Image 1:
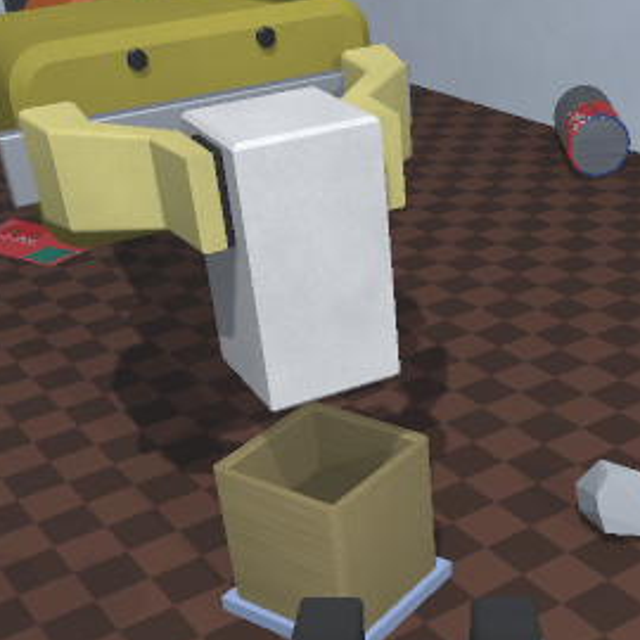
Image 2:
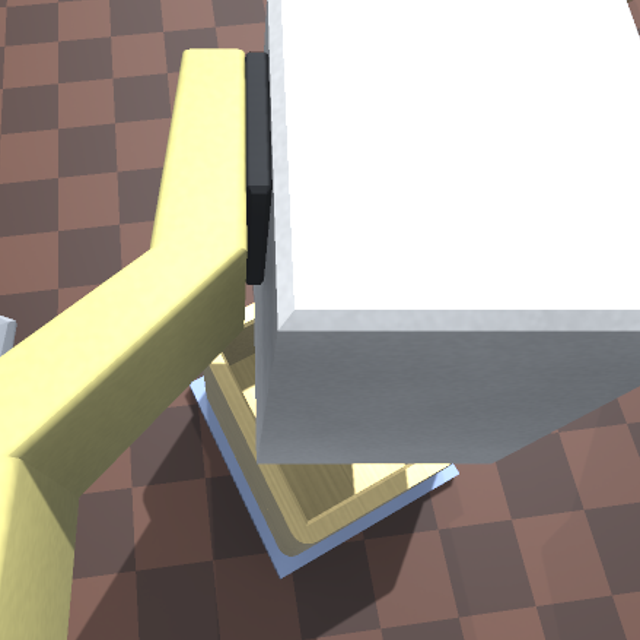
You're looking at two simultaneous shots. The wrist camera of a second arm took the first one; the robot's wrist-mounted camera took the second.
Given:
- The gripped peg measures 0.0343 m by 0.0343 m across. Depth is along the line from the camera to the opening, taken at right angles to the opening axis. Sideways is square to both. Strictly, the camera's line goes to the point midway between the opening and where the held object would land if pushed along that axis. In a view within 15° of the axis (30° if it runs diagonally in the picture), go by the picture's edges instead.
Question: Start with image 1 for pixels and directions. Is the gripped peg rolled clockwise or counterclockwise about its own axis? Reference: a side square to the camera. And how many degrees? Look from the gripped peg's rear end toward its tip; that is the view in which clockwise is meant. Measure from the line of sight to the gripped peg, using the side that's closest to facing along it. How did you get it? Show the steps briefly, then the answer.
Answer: Across its tip, its midline runs from (251, 385) to (365, 353)
Square to the camera, that would run from (247, 376) to (371, 361)
So it's rolled about 20° counterclockwise
Answer: Counterclockwise, 20°
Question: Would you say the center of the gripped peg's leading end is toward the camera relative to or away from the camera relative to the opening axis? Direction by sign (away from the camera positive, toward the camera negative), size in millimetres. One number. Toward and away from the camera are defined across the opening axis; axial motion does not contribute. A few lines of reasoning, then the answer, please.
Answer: Image 1: tip at (309, 369), opening at (321, 452)
Image 2: tip at (362, 350), opening at (343, 381)
Let g be the gap along the axis, d the offset away from image 1's camera, and s the offset to the right in image 1
s ≈ -0.3 mm
In image 1 it looks 21.5 mm out along the axis: 0.86 g + 0.51 d = 21.5
In image 2 it looks 5.6 mm out along the axis: 0.28 g - 0.95 d - 0.16 s = 5.6
Solving: g = 24.2 mm, d = 1.3 mm
Answer: +1.3
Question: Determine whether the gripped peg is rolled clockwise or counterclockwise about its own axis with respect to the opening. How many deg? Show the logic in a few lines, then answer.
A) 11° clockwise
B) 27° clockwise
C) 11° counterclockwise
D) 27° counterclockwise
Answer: Across its tip, its midline runs from (251, 385) to (365, 353)
Matched to the opening, that would run from (268, 395) to (348, 344)
So it's rolled about 27° clockwise
Answer: B
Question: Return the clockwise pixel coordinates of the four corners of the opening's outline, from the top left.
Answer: (226, 466), (312, 408), (414, 439), (331, 503)
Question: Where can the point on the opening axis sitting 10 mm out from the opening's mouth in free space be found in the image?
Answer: (317, 419)
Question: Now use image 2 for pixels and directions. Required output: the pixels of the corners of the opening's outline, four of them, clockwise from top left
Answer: (217, 340), (372, 263), (476, 424), (308, 521)
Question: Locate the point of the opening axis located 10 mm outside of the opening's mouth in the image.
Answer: (350, 366)
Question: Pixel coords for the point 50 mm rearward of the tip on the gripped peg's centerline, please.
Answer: (438, 203)
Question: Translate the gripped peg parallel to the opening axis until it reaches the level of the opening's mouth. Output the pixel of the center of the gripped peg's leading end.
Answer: (342, 388)
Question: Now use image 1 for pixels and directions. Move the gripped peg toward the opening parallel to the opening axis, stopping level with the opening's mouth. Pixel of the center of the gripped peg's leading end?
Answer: (320, 450)
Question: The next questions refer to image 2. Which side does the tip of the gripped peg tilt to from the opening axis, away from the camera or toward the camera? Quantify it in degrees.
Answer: 0°
